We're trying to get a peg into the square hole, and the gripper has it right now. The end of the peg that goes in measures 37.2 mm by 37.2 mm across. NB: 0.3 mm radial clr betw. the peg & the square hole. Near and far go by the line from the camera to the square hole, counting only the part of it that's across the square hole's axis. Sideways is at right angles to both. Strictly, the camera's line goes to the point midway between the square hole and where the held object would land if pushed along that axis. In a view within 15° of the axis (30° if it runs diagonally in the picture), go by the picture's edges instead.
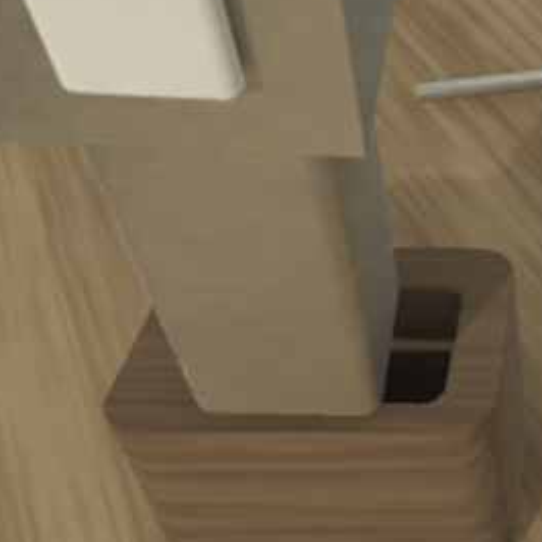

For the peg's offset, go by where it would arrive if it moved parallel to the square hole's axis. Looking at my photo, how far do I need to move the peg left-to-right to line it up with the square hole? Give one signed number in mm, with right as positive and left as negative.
+14.2 mm

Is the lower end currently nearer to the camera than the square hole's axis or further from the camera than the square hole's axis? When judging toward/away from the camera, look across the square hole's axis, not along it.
nearer

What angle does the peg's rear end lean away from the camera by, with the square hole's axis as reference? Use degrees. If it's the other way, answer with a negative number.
-11.3

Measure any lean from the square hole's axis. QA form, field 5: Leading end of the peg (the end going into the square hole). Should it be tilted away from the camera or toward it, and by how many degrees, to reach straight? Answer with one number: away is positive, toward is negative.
-11.3°

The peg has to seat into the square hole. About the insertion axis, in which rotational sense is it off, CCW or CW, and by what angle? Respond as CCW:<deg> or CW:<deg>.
CCW:1.9

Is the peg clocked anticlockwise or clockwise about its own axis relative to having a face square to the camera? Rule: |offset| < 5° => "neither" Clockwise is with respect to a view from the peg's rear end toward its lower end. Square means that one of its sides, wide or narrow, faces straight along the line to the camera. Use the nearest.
clockwise
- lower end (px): (302, 339)
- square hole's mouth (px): (371, 340)
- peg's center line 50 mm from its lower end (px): (255, 174)
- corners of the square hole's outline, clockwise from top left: (308, 285), (463, 286), (442, 400), (267, 400)
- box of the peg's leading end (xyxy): [191, 268, 401, 416]
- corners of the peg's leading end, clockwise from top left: (230, 268), (401, 274), (380, 416), (191, 412)
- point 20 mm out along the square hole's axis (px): (356, 274)
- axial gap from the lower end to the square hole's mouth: 13.1 mm
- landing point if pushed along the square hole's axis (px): (314, 382)
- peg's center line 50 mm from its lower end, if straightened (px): (246, 141)
